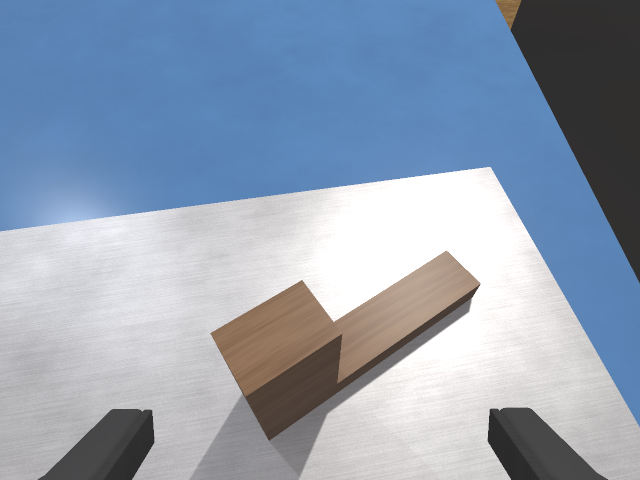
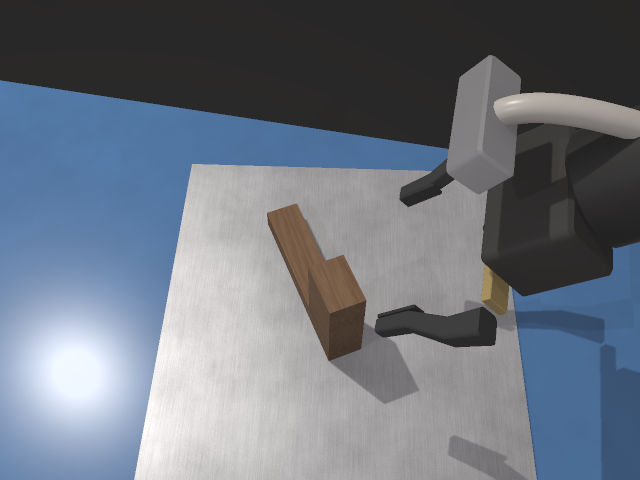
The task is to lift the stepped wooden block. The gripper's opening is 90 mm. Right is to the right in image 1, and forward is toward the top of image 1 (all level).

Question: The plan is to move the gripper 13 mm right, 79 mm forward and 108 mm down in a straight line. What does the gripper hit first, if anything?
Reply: The stepped wooden block
